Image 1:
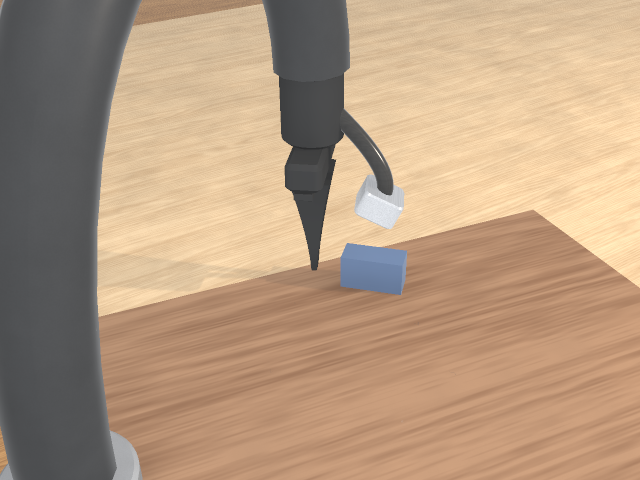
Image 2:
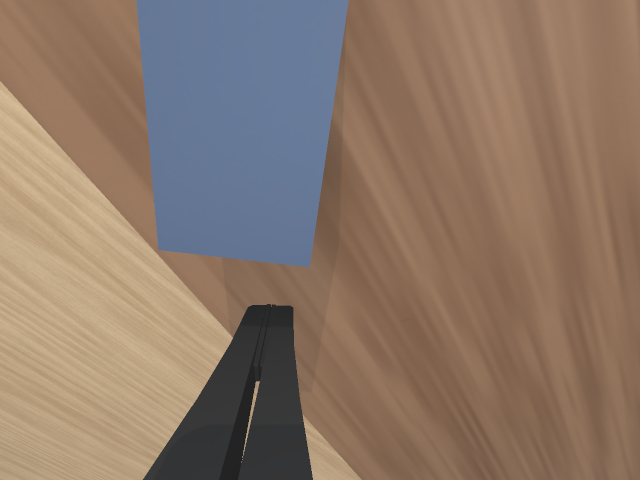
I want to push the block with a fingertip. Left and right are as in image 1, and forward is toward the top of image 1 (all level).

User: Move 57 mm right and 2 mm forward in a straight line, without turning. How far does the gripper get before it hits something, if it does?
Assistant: About 22 mm
